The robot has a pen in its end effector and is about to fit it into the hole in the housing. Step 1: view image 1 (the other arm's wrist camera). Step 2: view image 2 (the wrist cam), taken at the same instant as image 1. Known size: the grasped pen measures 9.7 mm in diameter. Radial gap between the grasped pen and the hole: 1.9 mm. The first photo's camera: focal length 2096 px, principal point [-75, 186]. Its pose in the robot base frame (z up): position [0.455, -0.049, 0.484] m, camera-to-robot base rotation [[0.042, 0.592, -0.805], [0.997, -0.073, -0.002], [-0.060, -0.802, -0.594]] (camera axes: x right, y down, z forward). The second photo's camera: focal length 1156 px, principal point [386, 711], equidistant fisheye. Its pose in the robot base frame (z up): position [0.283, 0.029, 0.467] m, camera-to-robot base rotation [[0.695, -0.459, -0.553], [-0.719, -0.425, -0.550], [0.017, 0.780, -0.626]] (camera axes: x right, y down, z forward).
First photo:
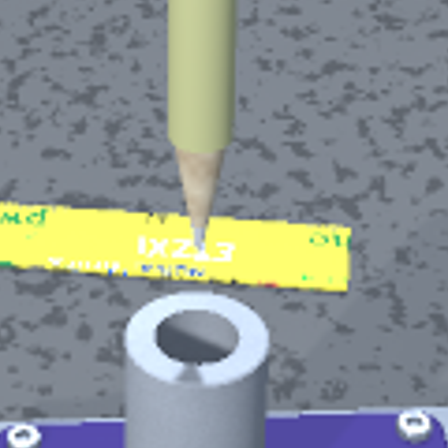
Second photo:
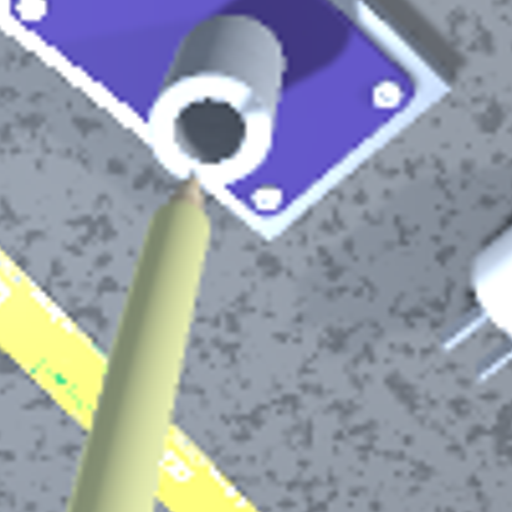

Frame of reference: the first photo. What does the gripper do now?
It's lined up and straight, so push it straight in.
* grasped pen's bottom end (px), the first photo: [199, 249]
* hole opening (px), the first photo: [196, 336]
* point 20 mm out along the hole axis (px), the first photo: [199, 237]
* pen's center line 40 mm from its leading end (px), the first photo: [202, 29]
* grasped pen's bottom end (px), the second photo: [194, 171]
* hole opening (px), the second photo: [209, 131]
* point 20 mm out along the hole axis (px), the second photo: [196, 175]
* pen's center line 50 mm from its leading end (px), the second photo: [154, 323]
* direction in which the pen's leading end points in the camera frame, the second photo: [-0.02, -0.78, 0.62]
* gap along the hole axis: 16.8 mm
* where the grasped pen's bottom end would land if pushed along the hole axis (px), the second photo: [205, 134]
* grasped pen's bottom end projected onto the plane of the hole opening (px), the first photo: [197, 333]
